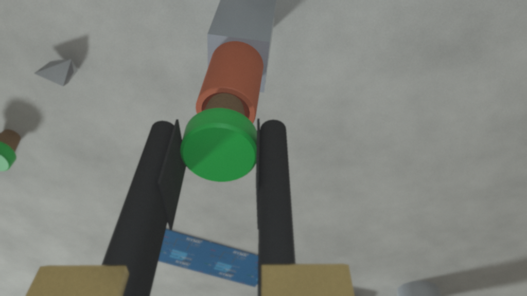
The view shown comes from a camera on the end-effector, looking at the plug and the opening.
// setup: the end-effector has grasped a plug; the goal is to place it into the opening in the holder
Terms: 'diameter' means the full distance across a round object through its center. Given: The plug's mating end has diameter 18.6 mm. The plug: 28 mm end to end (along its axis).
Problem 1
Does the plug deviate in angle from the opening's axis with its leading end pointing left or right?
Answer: Left
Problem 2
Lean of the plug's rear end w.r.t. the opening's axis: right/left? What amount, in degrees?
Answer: 4° right
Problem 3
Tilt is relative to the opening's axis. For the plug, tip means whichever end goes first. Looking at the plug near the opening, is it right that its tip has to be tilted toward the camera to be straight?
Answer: Yes
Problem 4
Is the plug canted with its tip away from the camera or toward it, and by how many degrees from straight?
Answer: Tip away from the camera, 5°
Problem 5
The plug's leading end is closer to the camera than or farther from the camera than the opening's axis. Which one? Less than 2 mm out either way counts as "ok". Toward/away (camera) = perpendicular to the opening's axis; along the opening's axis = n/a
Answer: Closer
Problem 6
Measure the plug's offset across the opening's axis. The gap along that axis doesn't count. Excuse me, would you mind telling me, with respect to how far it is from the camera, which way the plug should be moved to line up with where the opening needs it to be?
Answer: Farther from the camera
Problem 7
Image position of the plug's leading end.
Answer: [225, 108]
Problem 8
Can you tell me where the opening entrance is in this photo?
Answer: [225, 112]
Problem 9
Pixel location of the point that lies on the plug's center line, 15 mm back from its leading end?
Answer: [222, 132]
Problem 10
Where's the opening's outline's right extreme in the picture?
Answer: [249, 118]
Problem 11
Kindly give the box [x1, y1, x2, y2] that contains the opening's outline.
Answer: [201, 92, 249, 130]
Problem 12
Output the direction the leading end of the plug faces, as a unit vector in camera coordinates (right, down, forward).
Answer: [0.00, -0.64, 0.77]
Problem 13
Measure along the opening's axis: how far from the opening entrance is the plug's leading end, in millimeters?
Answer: 2.4 mm
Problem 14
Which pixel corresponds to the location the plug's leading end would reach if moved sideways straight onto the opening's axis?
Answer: [224, 115]
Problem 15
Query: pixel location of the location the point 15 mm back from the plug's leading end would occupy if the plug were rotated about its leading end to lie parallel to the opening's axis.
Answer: [218, 134]
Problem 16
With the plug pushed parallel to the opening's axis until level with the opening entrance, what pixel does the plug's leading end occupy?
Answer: [226, 105]
